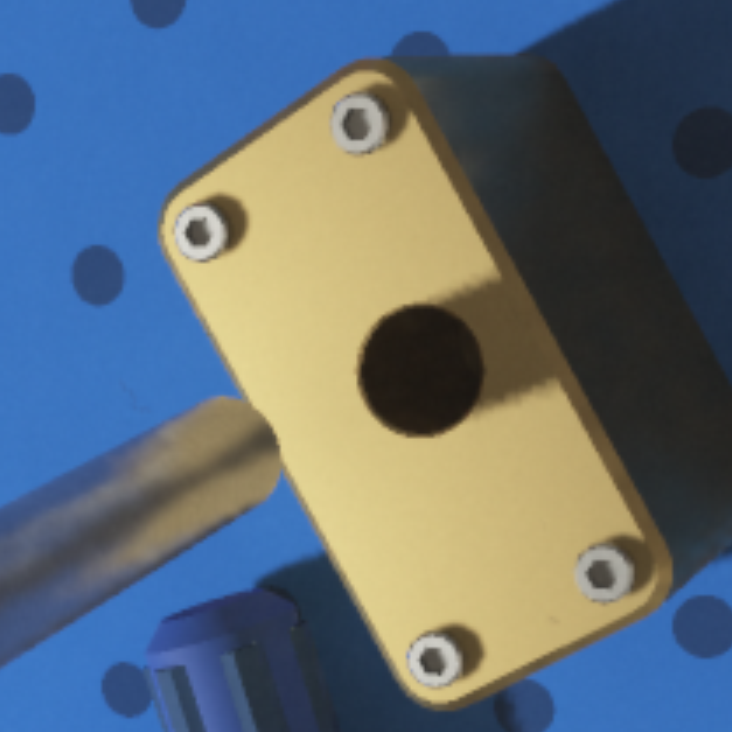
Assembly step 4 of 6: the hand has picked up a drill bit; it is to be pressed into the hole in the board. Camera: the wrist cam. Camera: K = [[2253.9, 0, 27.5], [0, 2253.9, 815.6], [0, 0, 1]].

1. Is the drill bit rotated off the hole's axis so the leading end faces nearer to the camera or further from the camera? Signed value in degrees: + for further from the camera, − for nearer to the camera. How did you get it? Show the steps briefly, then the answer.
If it were straight, the drill bit would be seen about 25° from end-on
It's seen about 30° from end-on
Its rear end leans 30 - 25 = 5° further from the camera, so its leading end points nearer to the camera
=> -5

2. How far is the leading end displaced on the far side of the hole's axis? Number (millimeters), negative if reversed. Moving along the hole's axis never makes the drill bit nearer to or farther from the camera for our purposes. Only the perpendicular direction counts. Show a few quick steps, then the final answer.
Leading end at (232, 452), hole at (419, 371)
Gap along the axis ≈ 11.4 mm
Pushed straight in, it lands at (279, 433)
Its miss has a component of 152.2 px further from the camera
Scale that way ≈ 10.05 px/mm
Offset = 152.2 / 10.05 = 15.1 mm
=> 15.1

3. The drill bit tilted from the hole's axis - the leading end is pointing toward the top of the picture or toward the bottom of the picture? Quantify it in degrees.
4 degrees up

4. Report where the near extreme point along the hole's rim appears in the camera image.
(476, 349)

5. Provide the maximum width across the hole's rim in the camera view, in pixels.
127

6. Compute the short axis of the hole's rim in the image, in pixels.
120

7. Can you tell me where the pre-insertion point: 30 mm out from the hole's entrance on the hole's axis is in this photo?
(297, 417)

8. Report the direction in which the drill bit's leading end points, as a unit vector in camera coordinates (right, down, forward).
[0.50, -0.38, 0.78]

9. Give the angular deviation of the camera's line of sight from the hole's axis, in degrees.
20

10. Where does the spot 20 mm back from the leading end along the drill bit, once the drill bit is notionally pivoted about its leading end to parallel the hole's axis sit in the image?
(137, 488)
